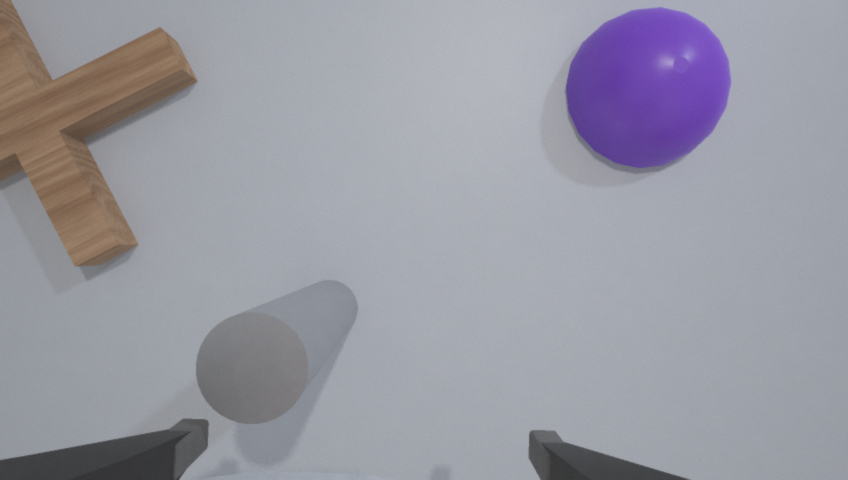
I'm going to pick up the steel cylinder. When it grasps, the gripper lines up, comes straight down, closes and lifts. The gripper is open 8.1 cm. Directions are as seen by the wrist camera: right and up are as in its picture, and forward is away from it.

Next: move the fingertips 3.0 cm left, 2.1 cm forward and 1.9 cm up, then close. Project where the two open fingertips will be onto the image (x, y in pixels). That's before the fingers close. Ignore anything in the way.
(134, 342) and (412, 352)

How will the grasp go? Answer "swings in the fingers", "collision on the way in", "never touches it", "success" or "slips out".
success
